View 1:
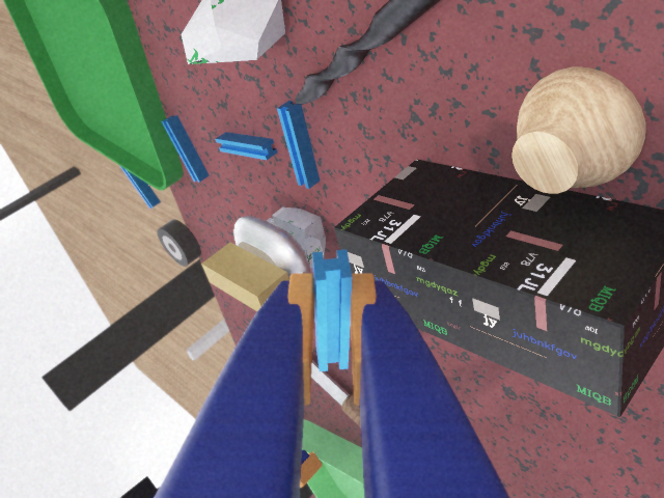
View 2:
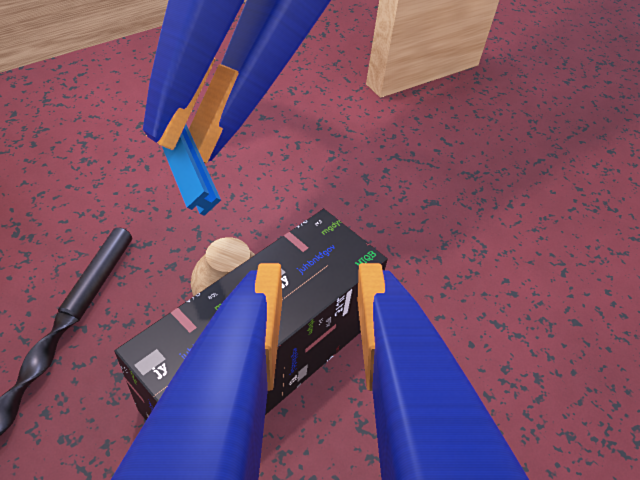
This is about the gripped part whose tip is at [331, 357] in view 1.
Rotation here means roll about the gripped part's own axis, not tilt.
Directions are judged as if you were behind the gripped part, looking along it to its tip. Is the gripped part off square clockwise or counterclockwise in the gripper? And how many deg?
Counterclockwise, 7°
